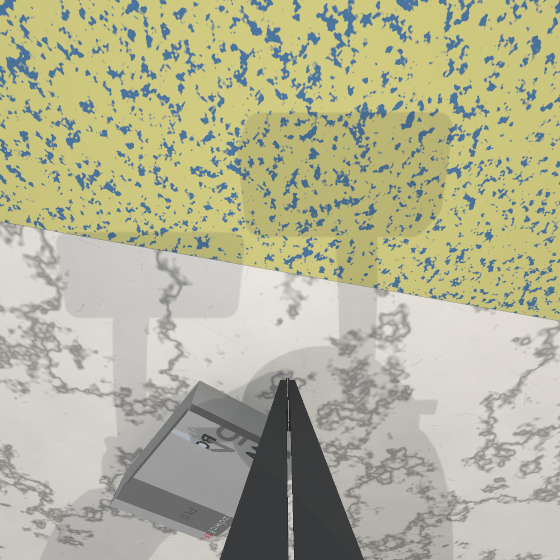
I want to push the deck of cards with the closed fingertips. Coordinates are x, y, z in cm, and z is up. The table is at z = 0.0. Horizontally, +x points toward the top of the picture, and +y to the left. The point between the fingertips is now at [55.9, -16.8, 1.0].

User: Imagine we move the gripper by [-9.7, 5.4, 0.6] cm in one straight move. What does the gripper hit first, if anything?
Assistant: The deck of cards
